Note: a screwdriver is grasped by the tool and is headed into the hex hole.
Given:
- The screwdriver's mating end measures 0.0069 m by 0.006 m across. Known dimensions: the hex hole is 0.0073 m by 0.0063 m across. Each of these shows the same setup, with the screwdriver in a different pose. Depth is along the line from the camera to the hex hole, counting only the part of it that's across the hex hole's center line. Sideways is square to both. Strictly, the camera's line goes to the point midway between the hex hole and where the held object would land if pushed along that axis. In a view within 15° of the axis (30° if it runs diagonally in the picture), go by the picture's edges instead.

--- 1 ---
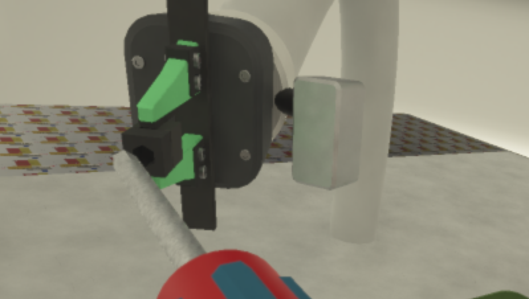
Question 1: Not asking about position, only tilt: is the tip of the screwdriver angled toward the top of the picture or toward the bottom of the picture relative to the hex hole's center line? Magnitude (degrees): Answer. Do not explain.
Up, 4°

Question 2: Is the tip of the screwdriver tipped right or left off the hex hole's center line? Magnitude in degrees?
Left, 28°

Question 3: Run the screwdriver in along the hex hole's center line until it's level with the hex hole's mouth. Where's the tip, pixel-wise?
[138, 150]

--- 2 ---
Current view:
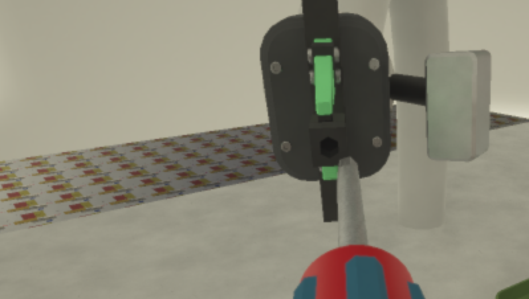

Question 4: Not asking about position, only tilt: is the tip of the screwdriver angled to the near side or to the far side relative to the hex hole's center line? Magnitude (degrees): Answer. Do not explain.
0°

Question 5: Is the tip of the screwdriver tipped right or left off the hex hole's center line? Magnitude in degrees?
0°

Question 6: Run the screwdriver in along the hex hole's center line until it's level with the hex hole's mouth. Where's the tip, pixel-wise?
[347, 165]

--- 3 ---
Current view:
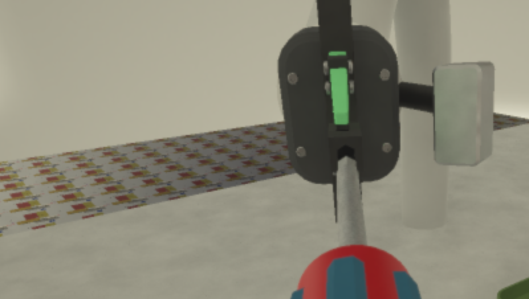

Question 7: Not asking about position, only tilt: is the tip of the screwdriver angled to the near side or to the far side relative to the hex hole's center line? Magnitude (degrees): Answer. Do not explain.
0°

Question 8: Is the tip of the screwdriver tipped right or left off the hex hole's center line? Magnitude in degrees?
0°

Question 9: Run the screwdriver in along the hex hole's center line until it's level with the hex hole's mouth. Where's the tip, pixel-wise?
[346, 154]

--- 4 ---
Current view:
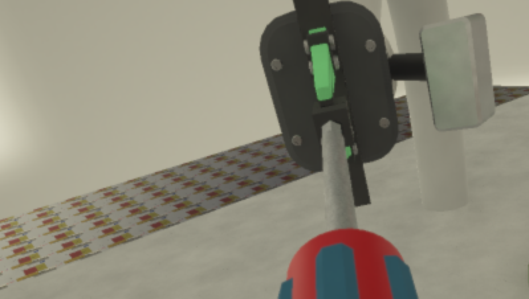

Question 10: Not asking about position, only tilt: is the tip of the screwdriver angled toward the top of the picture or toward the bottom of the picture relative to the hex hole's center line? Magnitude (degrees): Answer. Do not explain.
Up, 5°

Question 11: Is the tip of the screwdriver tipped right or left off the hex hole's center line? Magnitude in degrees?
Left, 2°

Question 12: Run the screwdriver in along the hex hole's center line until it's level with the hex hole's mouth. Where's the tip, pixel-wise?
[331, 124]

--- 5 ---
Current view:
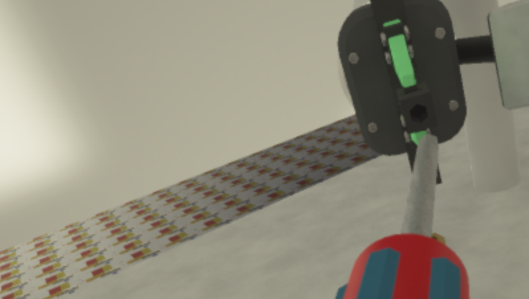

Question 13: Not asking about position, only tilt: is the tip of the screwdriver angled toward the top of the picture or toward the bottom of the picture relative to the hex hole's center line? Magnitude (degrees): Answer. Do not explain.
Up, 2°

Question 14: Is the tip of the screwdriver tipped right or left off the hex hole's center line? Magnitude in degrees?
Right, 8°

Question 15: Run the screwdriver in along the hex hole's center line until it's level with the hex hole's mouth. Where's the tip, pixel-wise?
[420, 122]

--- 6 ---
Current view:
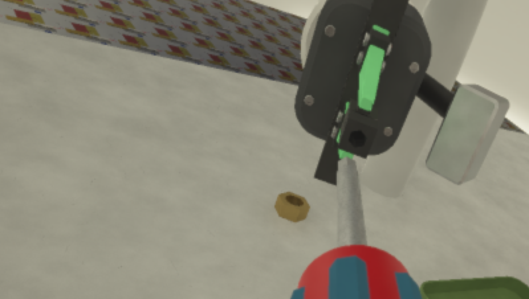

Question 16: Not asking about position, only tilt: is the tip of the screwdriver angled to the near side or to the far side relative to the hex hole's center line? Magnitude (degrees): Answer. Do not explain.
Far side, 8°

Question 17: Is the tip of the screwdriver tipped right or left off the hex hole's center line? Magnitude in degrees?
Left, 3°

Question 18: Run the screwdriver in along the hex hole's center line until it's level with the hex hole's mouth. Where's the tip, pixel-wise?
[350, 136]

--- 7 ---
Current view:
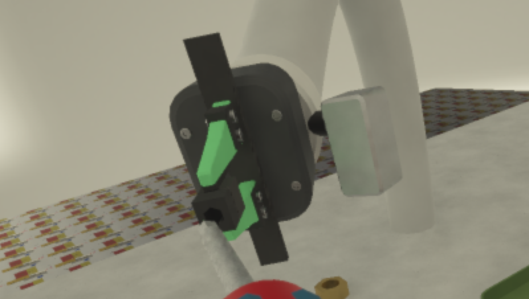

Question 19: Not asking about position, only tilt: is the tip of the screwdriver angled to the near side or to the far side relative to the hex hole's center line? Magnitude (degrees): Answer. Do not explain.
Far side, 18°

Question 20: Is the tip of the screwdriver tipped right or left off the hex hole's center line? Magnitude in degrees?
Left, 12°

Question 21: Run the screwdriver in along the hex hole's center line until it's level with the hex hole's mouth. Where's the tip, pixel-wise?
[216, 214]

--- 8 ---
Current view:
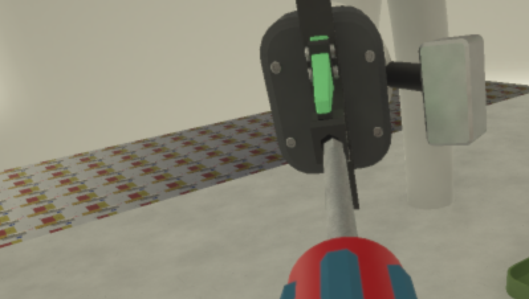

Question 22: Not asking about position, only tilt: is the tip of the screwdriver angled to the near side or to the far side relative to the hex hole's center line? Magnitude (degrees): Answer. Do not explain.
Near side, 1°

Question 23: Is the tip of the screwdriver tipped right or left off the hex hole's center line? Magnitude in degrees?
Left, 2°

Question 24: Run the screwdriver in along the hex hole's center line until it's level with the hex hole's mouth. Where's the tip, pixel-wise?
[333, 138]
